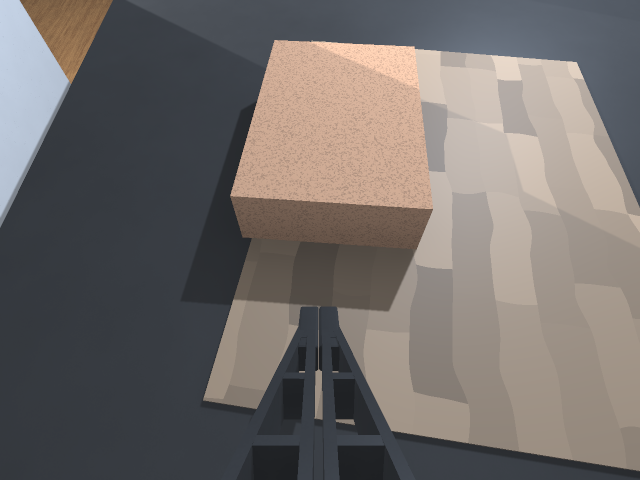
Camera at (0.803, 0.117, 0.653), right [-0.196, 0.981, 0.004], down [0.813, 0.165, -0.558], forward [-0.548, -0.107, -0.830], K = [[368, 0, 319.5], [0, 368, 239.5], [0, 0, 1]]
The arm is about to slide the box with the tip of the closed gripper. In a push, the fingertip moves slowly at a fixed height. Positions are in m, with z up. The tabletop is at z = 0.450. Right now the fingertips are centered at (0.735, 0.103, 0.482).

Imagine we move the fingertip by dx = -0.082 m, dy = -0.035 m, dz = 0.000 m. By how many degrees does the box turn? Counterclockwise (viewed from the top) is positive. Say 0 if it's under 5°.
-6

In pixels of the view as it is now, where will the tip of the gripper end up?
(289, 184)

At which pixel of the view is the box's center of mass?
(337, 132)

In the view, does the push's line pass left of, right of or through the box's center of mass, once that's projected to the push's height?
Left of it

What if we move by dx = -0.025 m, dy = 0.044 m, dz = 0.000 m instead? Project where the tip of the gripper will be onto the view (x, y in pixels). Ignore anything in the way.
(412, 288)

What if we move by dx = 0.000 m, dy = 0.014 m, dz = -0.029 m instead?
(344, 341)
